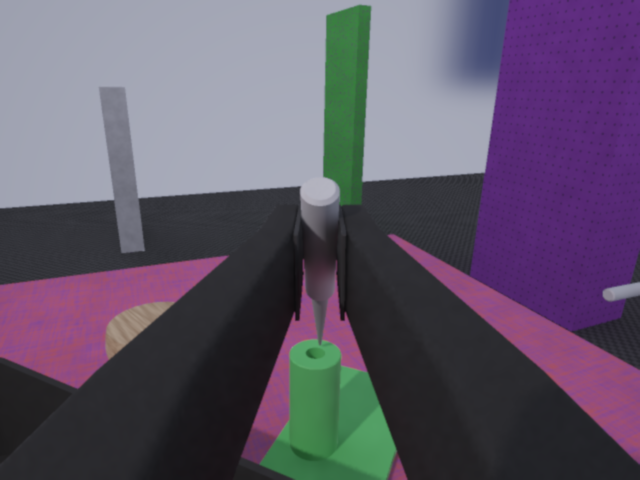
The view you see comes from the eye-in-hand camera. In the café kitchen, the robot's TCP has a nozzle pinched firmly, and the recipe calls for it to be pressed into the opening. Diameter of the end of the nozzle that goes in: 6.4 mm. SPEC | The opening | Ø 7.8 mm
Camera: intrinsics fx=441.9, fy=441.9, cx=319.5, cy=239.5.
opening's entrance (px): (315, 353)
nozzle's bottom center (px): (320, 344)
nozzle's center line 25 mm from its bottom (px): (320, 314)
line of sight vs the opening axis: 56°
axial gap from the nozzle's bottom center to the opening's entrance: 1.8 mm
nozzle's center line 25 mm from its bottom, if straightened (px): (321, 287)
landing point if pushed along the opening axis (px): (319, 347)
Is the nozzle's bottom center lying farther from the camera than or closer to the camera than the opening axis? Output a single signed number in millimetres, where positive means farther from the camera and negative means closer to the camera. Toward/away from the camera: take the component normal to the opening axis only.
3.7
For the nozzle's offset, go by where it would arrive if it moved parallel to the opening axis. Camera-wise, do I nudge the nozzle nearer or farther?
nearer
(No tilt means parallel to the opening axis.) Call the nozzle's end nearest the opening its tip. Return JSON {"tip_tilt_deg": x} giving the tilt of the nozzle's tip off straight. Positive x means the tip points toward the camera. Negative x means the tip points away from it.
{"tip_tilt_deg": -33}
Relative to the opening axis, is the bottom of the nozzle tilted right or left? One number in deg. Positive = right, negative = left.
1
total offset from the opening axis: 4.1 mm
